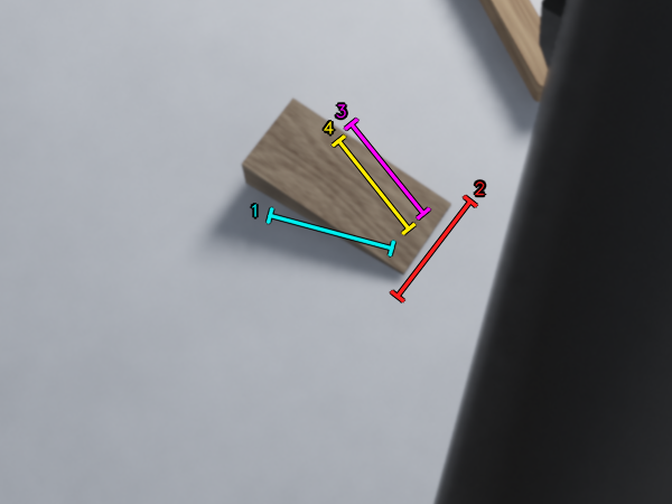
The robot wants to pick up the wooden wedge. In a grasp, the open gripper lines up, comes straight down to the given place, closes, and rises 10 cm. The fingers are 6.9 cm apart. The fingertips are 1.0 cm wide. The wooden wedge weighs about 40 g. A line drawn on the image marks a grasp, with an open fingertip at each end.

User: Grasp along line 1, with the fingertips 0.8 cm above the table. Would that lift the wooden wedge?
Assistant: No.
